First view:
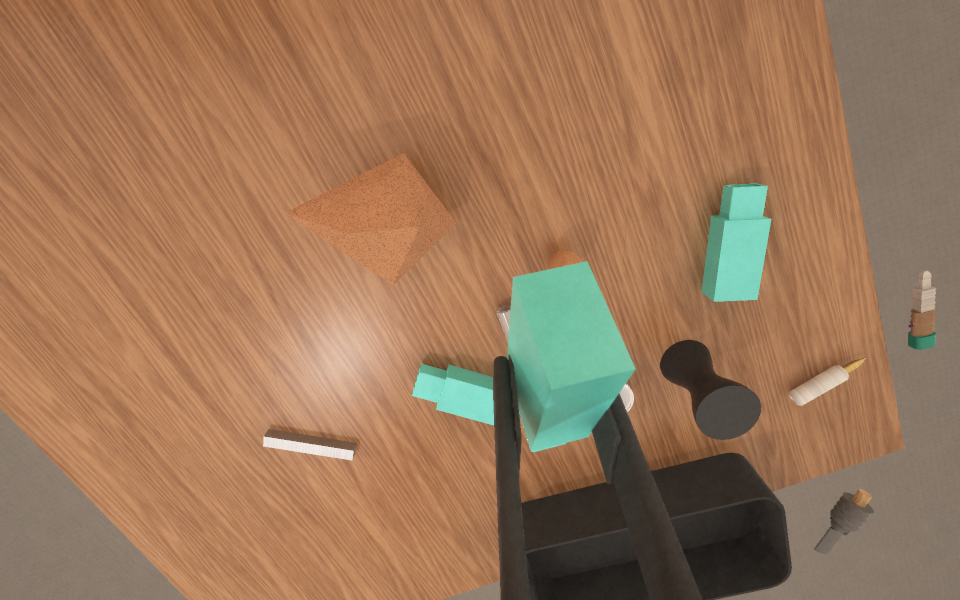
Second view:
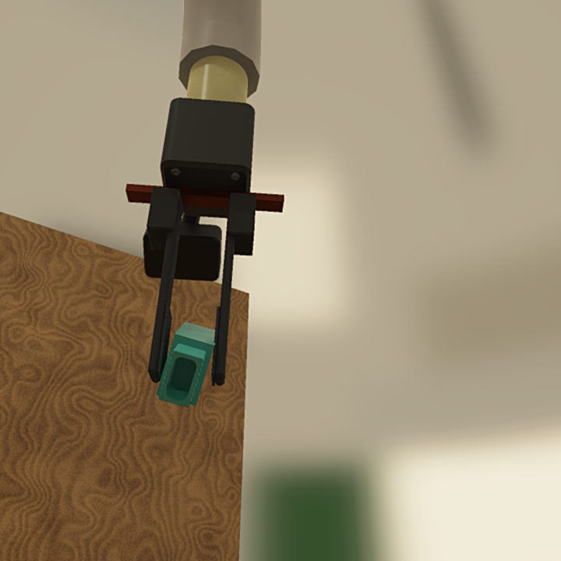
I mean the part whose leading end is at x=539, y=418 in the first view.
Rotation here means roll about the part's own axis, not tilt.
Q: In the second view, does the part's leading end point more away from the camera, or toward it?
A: toward
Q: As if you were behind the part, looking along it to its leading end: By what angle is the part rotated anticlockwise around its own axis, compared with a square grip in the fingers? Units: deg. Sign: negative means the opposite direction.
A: 14
